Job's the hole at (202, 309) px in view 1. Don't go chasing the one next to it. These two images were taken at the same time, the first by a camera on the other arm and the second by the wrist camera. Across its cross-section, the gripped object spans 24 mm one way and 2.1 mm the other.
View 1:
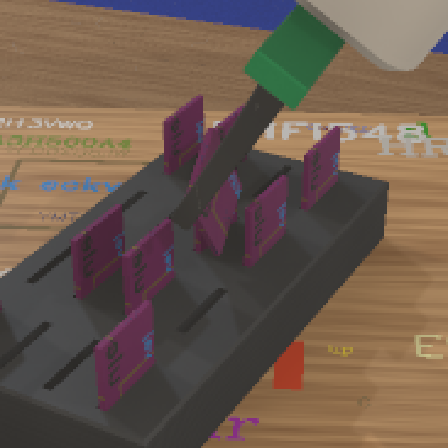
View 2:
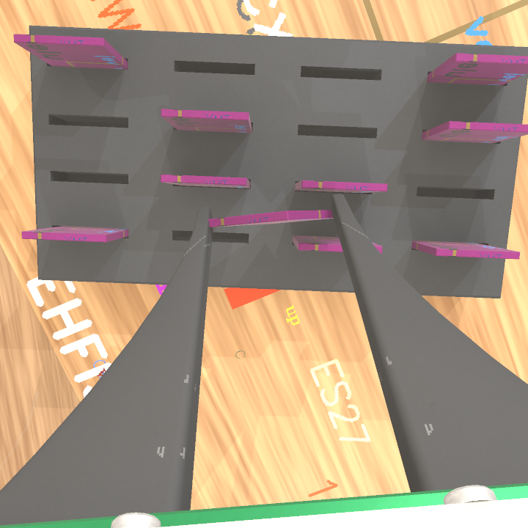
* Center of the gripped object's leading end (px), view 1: x=228, y=220
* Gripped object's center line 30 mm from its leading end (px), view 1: x=200, y=168
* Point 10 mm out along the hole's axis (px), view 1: x=201, y=280
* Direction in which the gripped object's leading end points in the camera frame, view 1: [0.30, 0.35, 0.89]
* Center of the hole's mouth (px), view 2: x=210, y=236
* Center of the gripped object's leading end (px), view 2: x=307, y=217
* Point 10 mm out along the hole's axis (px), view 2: x=206, y=239
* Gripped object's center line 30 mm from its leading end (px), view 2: x=249, y=219
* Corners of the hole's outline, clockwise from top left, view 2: x=172, y=230, x=248, y=233, x=248, y=243, x=172, y=240
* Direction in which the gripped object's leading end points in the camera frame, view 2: [0.55, -0.11, 0.83]
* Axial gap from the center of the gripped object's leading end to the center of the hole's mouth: 11.8 mm
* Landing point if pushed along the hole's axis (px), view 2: x=304, y=215
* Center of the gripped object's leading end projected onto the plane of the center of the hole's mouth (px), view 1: x=228, y=254
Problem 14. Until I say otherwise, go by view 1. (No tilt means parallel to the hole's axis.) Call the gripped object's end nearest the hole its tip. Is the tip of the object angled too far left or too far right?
Too far right
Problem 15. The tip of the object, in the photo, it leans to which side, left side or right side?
right
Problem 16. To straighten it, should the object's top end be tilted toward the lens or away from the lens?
Away from the lens, 30 degrees.
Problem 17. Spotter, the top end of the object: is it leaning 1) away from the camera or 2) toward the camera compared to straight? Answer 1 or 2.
2
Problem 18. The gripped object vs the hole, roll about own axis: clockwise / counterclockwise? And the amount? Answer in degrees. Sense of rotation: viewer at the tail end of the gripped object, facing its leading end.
Counterclockwise, 8 degrees
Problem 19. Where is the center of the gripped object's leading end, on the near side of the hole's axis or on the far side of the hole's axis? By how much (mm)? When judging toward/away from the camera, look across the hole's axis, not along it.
Far side, 30.5 mm
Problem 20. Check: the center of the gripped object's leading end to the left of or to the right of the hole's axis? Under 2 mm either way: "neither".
Right
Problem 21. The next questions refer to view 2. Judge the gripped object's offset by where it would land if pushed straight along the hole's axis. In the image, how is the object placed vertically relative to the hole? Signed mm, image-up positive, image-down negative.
+6.9 mm
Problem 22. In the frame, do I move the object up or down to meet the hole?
down
